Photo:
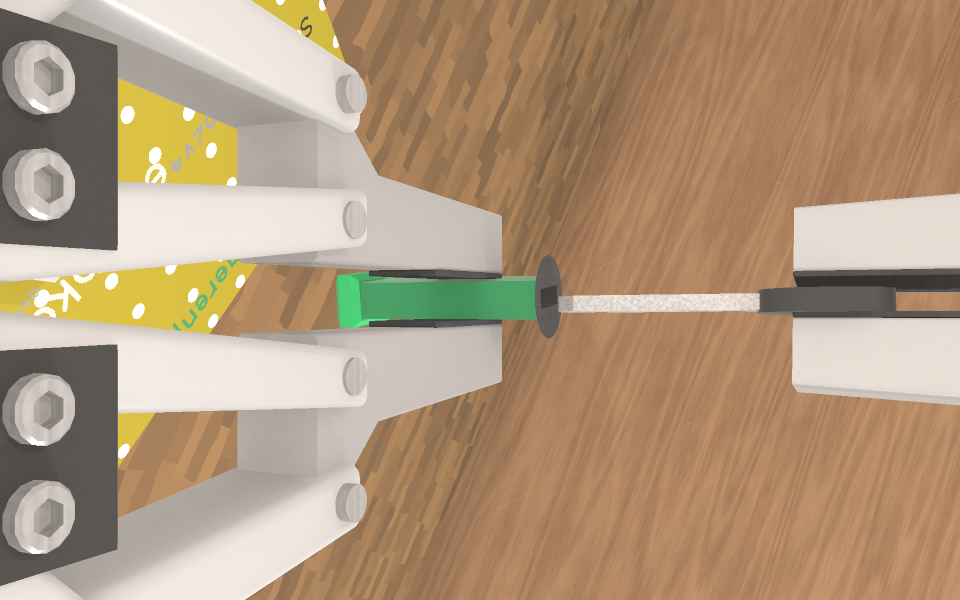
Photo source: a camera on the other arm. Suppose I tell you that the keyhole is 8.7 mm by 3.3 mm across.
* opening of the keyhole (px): (548, 296)
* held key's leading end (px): (559, 304)
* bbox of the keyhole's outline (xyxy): [539, 284, 557, 309]
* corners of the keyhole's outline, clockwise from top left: (539, 289), (556, 284), (557, 303), (540, 309)
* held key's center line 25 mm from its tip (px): (714, 303)
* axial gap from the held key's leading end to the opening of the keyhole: 2 mm
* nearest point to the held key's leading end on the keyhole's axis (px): (558, 296)
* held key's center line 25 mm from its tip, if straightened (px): (712, 304)
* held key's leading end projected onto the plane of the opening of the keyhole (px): (550, 304)
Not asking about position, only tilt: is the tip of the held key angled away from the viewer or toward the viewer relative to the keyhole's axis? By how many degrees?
7 deg toward
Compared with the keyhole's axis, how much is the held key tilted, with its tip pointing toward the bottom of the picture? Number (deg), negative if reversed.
0
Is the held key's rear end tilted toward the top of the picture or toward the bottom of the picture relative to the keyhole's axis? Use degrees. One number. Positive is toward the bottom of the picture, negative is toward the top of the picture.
0
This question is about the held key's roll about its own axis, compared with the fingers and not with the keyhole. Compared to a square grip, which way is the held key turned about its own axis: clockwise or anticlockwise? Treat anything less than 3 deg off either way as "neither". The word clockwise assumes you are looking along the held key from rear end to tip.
anticlockwise
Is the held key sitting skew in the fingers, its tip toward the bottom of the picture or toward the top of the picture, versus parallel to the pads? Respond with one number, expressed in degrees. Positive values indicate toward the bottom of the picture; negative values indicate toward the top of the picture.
2
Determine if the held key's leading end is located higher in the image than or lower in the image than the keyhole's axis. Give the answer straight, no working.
lower
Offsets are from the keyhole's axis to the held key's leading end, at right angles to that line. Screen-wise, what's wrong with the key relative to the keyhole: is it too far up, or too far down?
It's too far down on the screen.
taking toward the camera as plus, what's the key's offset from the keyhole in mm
-1 mm
